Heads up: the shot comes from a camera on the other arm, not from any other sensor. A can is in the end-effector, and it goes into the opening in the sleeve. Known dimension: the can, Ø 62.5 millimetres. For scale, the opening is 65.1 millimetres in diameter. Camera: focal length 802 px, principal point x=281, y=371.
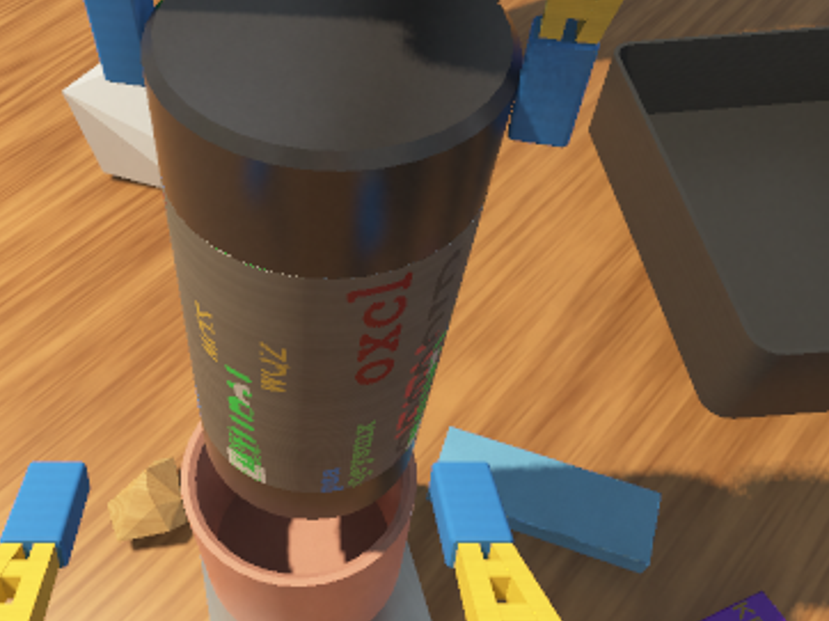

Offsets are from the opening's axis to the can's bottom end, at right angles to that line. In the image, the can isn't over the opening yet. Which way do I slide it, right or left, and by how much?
Left, 4 mm

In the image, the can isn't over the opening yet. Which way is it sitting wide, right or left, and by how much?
Right, 4 mm

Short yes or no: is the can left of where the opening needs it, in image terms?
No

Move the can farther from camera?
No

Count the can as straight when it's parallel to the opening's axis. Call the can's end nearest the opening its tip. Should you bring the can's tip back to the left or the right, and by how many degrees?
The right, 3°
